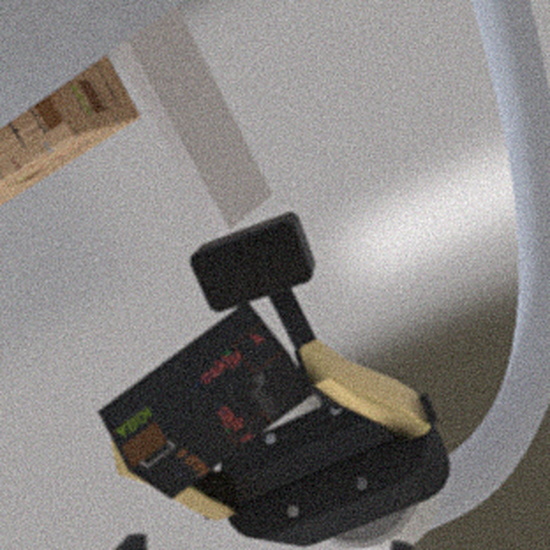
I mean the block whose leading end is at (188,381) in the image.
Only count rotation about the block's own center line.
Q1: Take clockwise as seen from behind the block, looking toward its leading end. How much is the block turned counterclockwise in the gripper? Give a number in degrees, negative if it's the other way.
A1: -18
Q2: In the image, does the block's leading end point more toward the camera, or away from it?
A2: toward
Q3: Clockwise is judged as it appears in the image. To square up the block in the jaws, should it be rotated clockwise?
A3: yes
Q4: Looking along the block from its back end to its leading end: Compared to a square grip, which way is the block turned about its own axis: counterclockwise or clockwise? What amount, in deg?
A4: clockwise, 18 degrees
